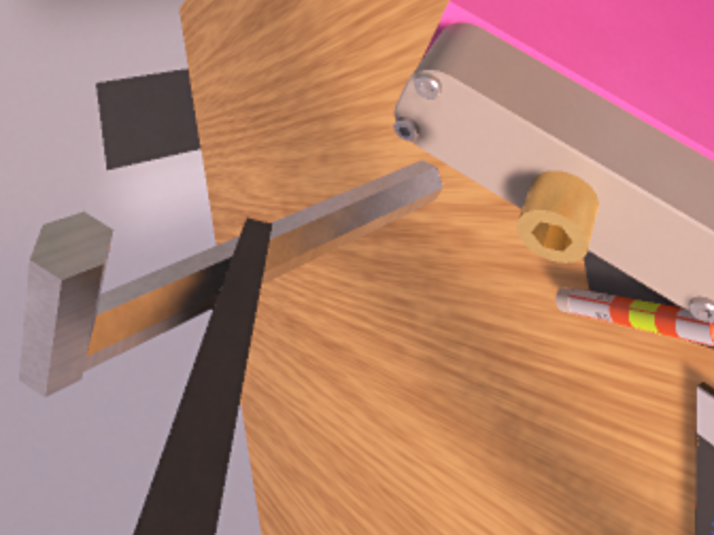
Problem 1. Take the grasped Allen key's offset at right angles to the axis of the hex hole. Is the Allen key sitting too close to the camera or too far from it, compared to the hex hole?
Too close
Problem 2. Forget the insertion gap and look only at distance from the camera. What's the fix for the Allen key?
Move it away from the camera.
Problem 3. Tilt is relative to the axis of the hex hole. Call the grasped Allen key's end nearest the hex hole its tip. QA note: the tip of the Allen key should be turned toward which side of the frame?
Left
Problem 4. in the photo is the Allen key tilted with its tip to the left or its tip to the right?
right
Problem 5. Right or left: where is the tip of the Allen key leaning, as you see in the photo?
right
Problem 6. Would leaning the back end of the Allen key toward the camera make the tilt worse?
Yes
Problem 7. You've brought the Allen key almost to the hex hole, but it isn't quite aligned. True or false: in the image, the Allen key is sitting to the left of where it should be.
True
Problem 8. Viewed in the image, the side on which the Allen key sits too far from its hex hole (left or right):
Left
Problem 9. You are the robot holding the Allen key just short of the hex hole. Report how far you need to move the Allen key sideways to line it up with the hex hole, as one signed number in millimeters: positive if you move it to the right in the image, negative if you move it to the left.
+30.8 mm
